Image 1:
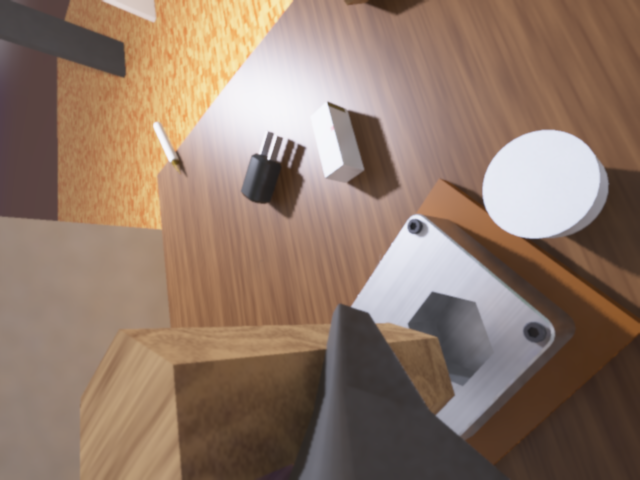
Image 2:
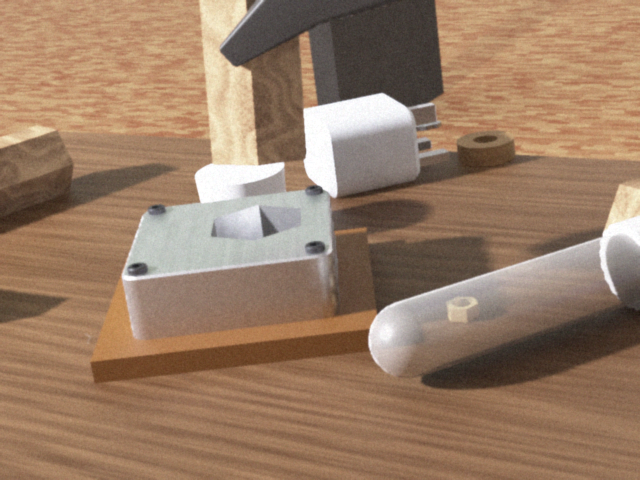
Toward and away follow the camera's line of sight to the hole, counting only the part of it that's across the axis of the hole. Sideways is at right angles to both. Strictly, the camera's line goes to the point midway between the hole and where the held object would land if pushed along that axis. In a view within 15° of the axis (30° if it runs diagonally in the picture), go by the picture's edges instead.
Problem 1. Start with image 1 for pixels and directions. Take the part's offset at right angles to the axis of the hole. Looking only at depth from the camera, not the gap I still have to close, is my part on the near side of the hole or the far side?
It's on the far side.
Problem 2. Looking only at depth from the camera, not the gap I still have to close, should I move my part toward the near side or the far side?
Toward the near side.
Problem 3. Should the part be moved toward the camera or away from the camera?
toward the camera
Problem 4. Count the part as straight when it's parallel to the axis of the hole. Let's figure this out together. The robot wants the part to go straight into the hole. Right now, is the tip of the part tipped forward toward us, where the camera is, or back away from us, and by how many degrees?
Back away from us, 9.5 degrees.
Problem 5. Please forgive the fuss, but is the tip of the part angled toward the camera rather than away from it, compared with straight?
No
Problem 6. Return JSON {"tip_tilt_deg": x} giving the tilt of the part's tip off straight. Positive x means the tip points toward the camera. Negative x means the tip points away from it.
{"tip_tilt_deg": -9.5}
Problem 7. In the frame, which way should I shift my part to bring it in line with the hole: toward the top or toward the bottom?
top
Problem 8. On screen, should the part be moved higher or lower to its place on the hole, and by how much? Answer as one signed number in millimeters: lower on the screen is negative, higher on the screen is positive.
+9.1 mm
